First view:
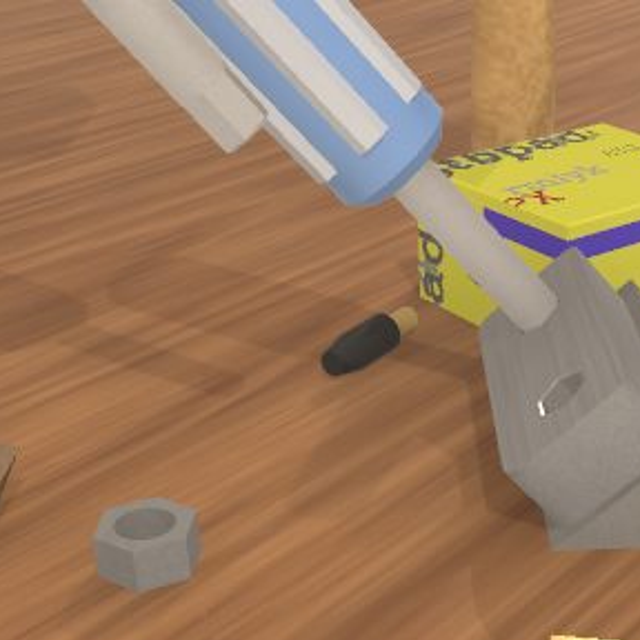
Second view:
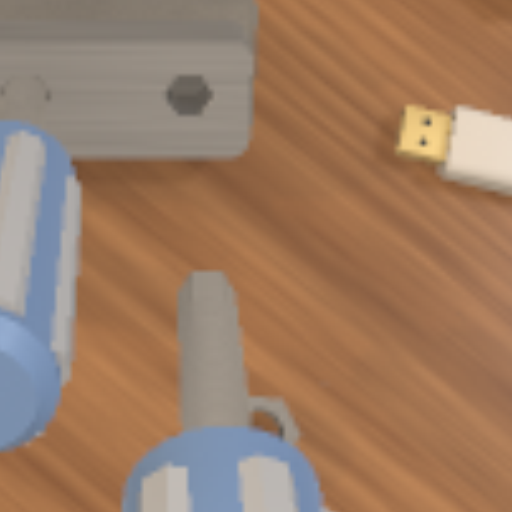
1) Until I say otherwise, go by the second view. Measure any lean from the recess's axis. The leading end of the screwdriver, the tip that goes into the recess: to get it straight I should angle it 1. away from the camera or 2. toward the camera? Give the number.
2
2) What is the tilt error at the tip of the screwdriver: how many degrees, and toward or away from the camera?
2° away from the camera
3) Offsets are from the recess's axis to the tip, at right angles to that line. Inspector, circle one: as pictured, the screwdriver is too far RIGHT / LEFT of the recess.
Left
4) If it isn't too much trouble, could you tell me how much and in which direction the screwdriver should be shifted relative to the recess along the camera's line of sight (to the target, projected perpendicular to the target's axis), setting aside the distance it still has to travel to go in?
8 mm toward the camera
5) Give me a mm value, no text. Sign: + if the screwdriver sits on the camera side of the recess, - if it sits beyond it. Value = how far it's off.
-8
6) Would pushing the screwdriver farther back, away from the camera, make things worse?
Yes
